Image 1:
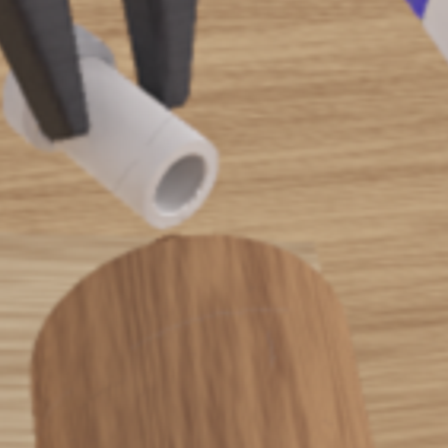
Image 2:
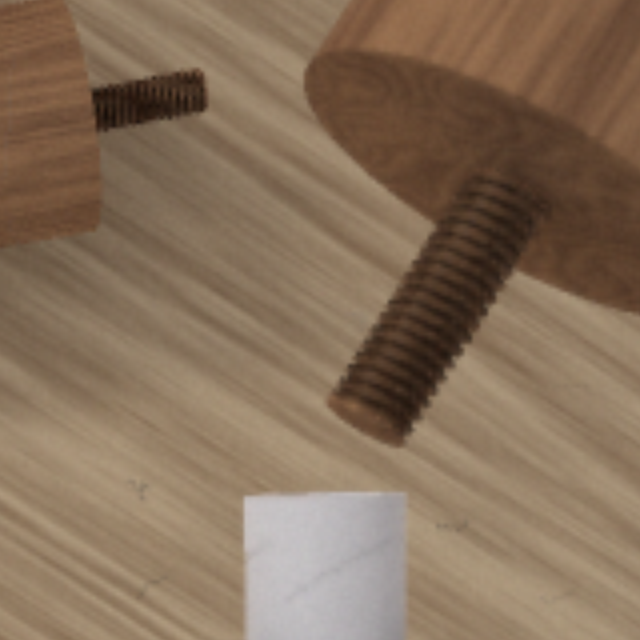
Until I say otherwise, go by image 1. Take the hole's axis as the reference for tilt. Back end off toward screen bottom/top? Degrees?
Toward screen bottom, 23°
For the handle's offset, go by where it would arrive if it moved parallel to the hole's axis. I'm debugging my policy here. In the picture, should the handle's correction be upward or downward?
Upward
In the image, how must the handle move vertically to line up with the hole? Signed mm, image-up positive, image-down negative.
+6 mm
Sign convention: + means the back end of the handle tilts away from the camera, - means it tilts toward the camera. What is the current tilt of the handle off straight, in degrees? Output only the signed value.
-25
